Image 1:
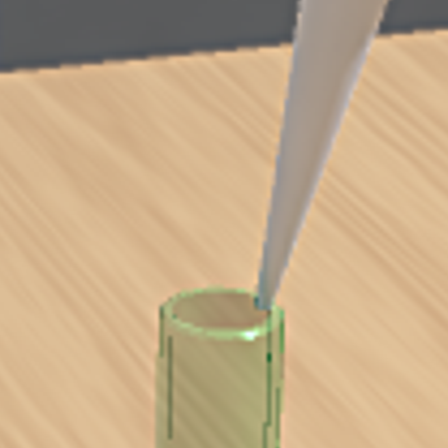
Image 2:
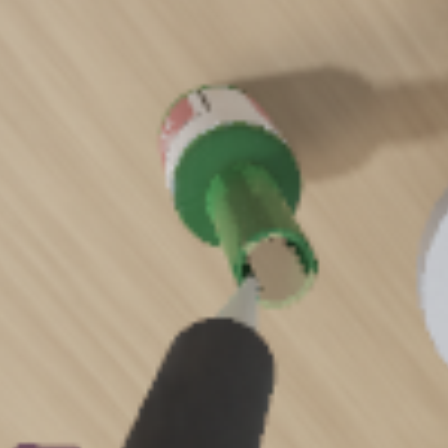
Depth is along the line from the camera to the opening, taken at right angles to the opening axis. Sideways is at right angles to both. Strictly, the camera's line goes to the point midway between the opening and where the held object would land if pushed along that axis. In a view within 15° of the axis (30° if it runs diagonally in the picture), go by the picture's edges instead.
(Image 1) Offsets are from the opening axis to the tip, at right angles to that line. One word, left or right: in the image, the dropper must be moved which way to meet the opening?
left

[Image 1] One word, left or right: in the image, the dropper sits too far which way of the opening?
right

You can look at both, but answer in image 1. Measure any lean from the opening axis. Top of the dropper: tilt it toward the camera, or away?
Away

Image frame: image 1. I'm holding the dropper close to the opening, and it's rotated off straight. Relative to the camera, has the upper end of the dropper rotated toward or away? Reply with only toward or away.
toward

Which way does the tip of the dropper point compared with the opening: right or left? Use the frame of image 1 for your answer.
Left

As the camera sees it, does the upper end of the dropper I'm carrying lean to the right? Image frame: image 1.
Yes
